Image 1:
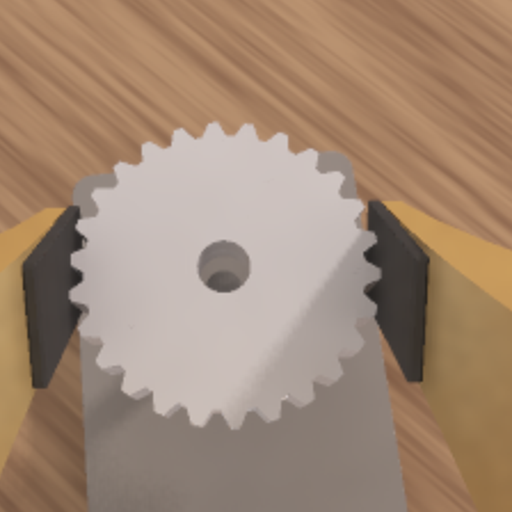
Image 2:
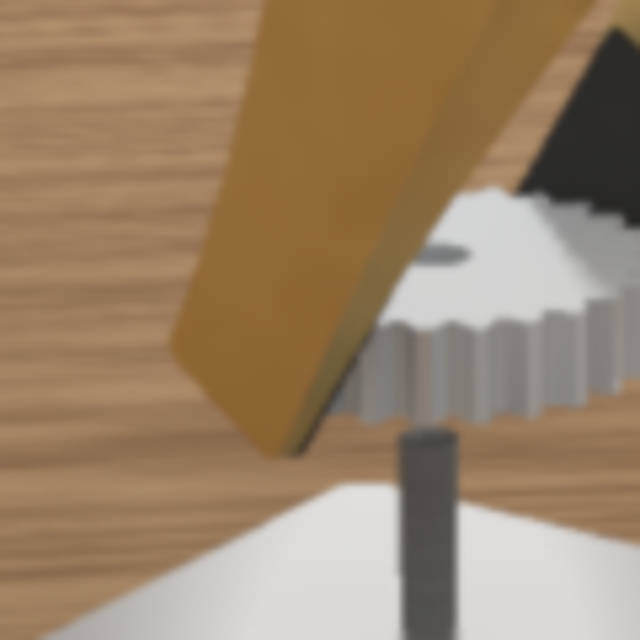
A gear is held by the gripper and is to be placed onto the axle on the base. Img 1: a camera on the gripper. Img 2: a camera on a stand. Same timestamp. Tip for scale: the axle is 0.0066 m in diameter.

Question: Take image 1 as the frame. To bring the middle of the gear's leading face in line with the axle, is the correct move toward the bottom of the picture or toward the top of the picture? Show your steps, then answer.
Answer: Bottom at (224, 280), axle at (223, 288)
Gap along the axis ≈ 10.3 mm
Pushed straight on, it lands at (224, 292)
Its miss has a component of 4.6 px toward the bottom of the picture
Scale that way ≈ 5.43 px/mm
Offset = 4.6 / 5.43 = 0.8 mm
Answer: Up
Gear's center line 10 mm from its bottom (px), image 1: (223, 267)
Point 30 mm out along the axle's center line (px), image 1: (222, 245)
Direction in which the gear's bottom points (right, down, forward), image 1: [0.02, 0.28, 0.96]
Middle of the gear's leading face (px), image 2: (434, 347)
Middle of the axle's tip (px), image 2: (428, 436)
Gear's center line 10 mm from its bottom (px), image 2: (434, 259)
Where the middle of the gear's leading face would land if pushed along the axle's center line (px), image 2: (435, 438)

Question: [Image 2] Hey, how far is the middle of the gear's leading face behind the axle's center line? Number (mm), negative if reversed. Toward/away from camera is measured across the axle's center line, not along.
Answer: -0.4
